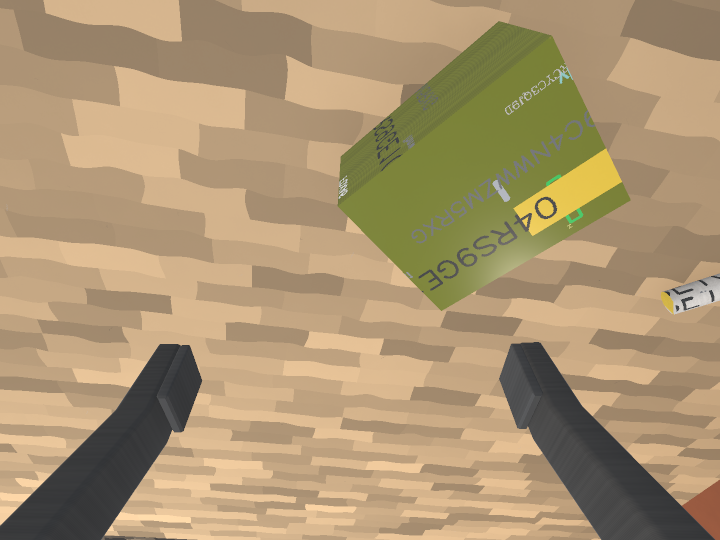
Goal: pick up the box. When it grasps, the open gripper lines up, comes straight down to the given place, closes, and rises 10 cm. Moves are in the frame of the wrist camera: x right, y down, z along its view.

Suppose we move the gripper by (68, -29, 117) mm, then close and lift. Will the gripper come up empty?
Yes
